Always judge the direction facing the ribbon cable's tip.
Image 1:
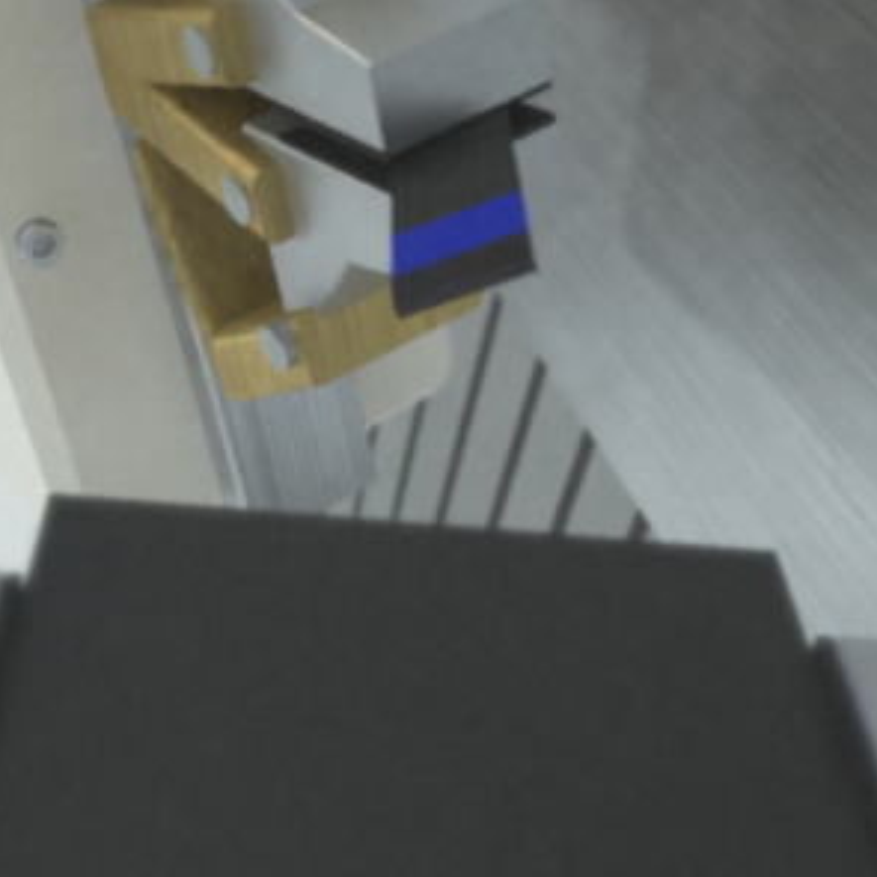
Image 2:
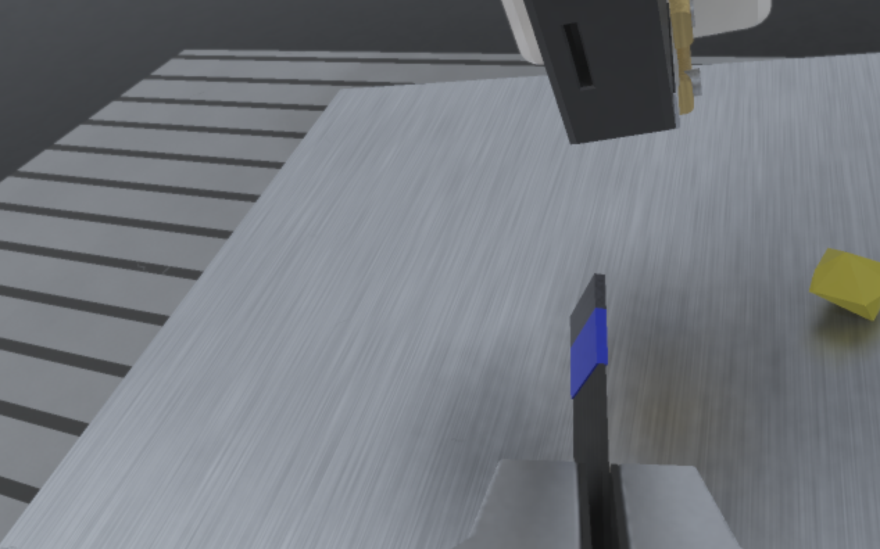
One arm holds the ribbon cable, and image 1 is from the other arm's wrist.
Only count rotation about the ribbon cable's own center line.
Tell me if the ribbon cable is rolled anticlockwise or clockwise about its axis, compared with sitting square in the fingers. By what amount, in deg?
11° anticlockwise
